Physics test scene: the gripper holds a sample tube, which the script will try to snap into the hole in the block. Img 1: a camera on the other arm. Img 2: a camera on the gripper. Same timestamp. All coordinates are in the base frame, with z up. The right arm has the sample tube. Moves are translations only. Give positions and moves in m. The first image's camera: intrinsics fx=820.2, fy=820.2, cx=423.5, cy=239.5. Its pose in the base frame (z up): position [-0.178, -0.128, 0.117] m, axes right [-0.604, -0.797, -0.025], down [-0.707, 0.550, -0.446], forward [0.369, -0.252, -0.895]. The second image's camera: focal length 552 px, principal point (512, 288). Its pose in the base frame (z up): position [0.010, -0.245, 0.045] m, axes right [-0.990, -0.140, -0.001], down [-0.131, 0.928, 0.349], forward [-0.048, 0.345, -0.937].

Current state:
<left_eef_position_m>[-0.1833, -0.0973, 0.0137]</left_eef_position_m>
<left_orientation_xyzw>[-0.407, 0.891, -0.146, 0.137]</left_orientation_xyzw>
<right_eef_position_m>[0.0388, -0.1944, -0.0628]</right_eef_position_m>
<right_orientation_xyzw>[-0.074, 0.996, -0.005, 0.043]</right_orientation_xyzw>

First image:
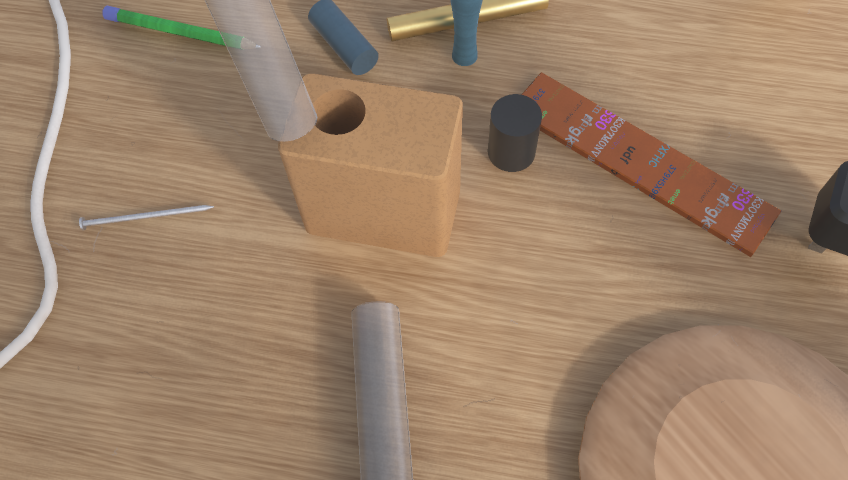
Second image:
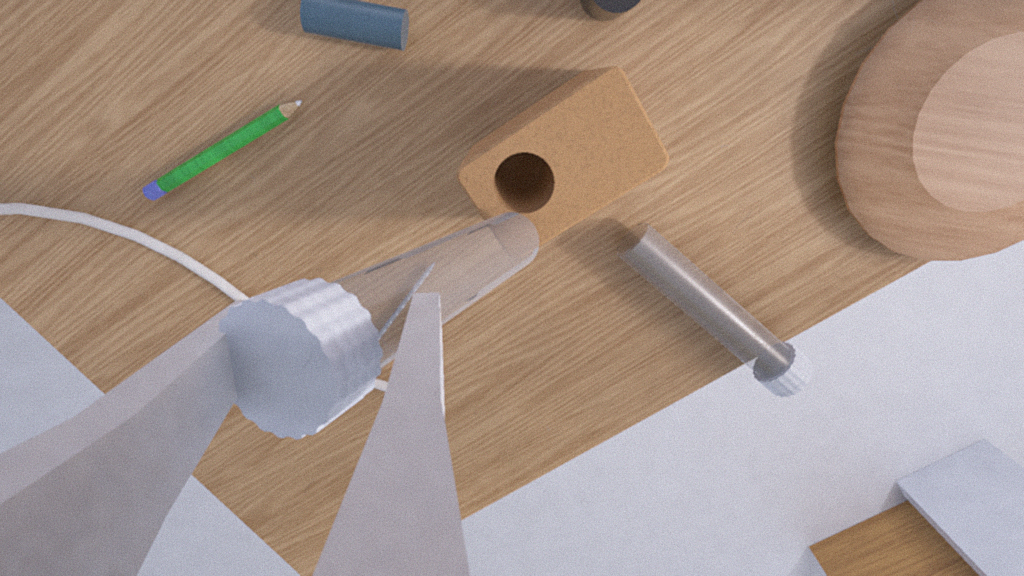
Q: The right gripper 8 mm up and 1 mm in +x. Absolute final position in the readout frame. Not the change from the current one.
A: [0.0398, -0.1944, -0.0548]
